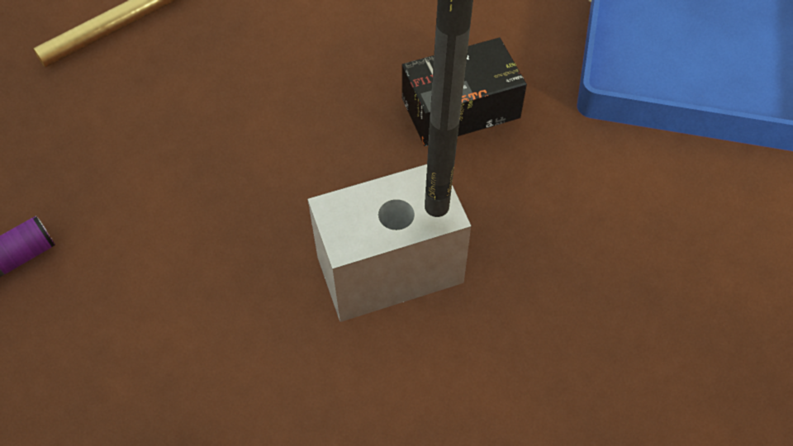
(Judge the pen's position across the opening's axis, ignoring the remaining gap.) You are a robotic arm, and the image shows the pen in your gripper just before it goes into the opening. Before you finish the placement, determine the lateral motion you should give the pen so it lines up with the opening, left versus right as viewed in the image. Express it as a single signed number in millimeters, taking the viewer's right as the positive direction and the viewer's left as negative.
-15 mm

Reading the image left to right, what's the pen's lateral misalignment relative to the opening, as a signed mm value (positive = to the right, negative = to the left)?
+15 mm

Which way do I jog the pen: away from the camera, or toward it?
away

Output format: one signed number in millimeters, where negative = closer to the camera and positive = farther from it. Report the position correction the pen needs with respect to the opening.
1

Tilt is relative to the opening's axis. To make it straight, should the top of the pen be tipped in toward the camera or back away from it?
It should be tipped 3 degrees back away from the camera.

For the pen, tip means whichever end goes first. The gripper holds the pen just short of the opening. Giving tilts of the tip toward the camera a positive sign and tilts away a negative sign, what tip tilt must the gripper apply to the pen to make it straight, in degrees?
+3°
